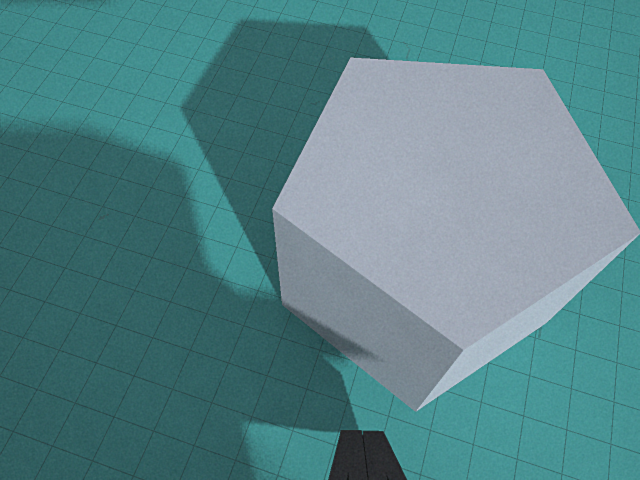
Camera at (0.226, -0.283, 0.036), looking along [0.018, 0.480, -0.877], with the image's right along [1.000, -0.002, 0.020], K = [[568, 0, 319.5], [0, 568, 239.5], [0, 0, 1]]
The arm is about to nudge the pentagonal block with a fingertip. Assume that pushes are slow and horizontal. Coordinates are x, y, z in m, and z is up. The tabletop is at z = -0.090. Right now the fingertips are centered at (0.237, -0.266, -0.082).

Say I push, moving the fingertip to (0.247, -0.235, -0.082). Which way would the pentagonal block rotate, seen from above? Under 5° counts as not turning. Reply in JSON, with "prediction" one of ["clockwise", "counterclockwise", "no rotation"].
{"prediction": "no rotation"}

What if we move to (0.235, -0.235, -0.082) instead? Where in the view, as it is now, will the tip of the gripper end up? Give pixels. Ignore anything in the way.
(347, 304)
